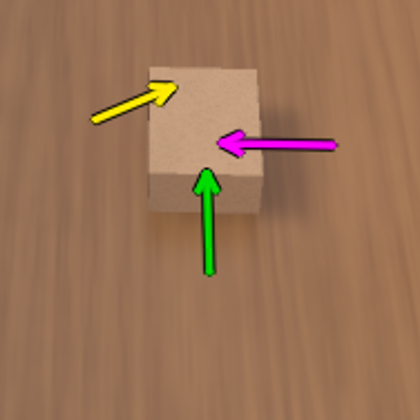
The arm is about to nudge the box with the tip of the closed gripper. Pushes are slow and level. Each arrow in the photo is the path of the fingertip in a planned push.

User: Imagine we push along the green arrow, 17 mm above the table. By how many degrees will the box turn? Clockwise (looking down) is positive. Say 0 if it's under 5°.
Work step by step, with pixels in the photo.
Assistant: The push goes from (209, 272) to (206, 173).
In the photo, it goes mostly up.
The center of mass is at (203, 139). Projected to the push's height, it's at (203, 130).
The push's line passes through the center of mass.
Pushing up, through the center of mass, slides it with almost no turn.
Answer: 0
